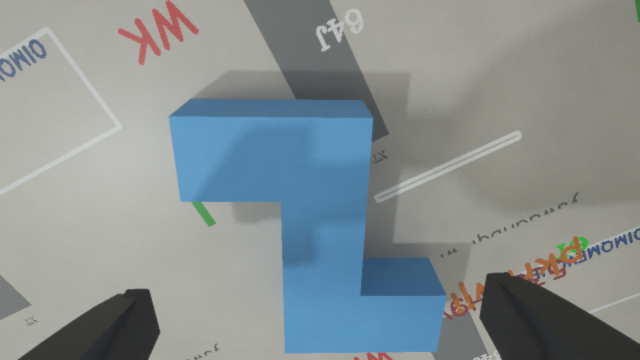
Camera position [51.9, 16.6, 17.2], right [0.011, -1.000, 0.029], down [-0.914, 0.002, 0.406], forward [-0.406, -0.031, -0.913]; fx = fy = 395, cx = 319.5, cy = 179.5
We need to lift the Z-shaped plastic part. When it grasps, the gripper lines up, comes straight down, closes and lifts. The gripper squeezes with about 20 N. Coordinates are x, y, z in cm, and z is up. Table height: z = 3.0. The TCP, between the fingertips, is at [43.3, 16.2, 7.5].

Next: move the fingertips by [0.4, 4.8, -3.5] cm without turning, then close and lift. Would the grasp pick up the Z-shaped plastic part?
No
